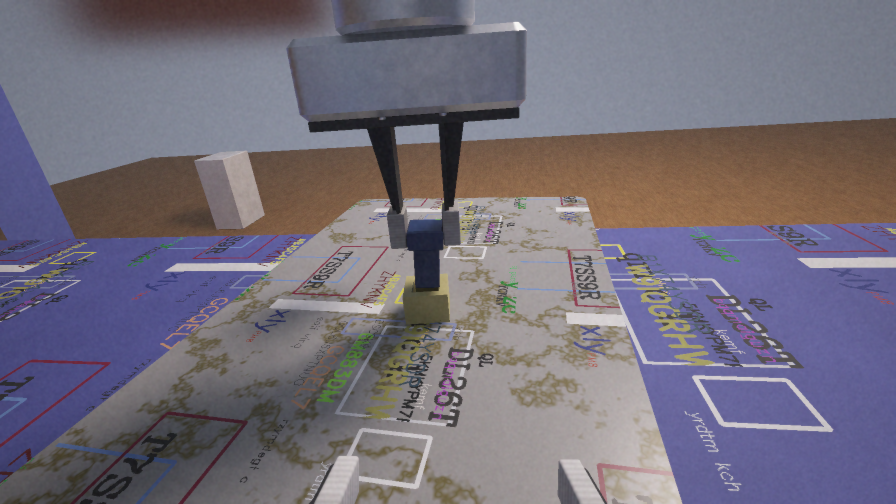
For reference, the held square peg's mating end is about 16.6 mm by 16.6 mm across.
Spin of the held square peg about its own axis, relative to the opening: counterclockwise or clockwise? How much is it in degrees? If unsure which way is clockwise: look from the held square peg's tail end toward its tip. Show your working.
Across its tip, its midline runs from [417, 282] to [438, 282]
Matched to the opening, that would run from [417, 282] to [438, 282]
So it's rolled about 0°
Answer: 0 degrees

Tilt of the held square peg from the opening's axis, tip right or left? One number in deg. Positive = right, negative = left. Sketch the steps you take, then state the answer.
Tip at [428, 282]
30 mm back along its center line: [426, 243]
If it were straight, that would be at [423, 243]
The difference has a component of 2.5 px right
At about 1.49 px/mm, that's 2.5 / 1.49 = 1.7 mm
Its tail end leans asin(1.7 / 30) = 3° that way, so its tip points left
Answer: -3
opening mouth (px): [426, 284]
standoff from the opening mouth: 1.6 mm
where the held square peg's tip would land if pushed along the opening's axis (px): [428, 284]
